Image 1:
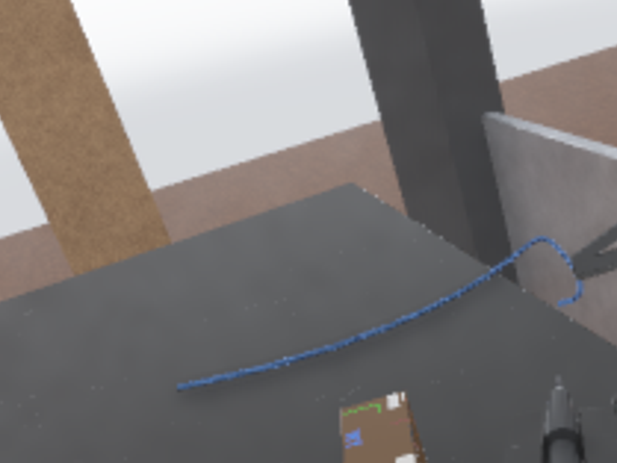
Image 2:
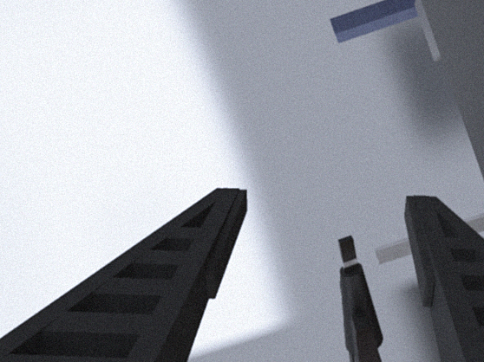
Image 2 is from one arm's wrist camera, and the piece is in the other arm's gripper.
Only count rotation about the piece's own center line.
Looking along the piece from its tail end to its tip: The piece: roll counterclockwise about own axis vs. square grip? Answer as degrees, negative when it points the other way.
-7

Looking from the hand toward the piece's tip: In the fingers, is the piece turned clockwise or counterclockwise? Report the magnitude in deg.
Clockwise, 7°
